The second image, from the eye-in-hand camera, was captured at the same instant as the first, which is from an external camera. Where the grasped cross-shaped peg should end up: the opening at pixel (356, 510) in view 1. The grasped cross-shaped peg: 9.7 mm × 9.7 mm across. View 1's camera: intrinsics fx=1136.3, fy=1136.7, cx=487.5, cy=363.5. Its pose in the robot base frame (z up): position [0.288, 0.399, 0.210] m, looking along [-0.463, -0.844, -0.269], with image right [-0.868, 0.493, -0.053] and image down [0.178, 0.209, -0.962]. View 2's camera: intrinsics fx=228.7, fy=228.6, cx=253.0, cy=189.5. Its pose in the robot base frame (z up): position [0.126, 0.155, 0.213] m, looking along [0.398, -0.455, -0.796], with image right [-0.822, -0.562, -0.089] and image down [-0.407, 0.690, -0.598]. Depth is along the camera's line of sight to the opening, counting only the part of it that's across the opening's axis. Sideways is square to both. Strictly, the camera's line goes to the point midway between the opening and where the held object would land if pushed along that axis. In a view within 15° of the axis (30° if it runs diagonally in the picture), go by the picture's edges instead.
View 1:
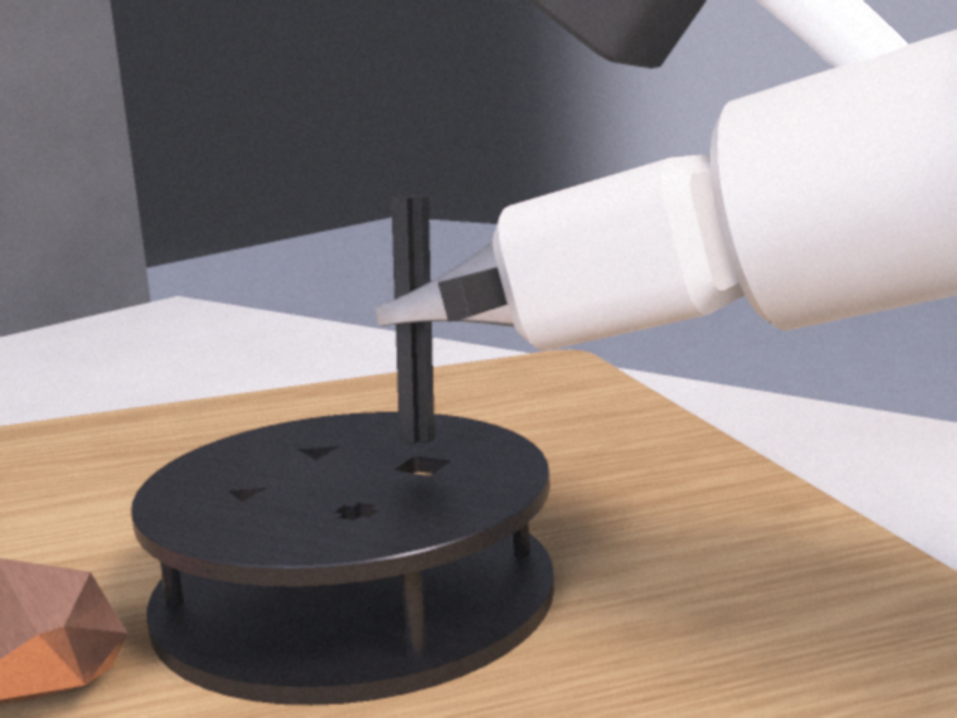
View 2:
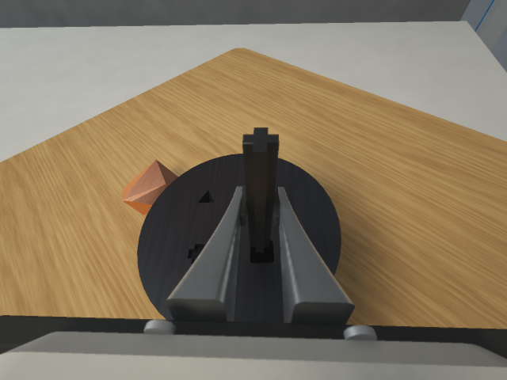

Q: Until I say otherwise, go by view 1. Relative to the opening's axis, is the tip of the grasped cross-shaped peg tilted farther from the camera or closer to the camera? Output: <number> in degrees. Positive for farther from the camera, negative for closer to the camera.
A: -3

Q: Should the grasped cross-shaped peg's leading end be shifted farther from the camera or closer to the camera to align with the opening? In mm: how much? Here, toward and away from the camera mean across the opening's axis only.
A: Closer, 29.1 mm

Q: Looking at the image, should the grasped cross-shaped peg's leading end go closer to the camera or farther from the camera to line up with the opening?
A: Closer

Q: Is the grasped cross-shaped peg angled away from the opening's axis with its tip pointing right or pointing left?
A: Left

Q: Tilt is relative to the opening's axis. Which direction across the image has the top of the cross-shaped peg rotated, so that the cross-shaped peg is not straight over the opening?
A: Right

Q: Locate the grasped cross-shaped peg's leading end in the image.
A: [417, 439]

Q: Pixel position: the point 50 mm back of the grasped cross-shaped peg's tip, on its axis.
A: [411, 265]

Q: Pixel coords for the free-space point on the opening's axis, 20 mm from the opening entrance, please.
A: [350, 438]

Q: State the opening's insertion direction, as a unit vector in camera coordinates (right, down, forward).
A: [0.05, 0.96, 0.27]

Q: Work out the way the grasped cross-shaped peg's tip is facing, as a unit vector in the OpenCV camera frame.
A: [0.02, 0.98, 0.21]

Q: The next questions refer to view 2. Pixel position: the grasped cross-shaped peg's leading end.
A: [259, 243]

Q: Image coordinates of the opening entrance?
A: [198, 253]

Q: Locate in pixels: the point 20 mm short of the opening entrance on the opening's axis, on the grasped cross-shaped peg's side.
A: [186, 237]

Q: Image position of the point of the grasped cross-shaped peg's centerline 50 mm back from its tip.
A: [260, 183]

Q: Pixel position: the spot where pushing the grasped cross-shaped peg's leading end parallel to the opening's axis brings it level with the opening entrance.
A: [260, 249]

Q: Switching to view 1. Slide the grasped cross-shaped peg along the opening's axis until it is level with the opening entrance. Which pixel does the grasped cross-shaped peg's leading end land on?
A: [418, 465]

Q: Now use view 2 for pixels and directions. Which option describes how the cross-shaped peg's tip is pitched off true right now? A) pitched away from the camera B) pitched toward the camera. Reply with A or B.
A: A

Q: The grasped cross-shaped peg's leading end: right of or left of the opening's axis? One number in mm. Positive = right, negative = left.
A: 30.9

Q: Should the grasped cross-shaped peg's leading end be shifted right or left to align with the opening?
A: Left
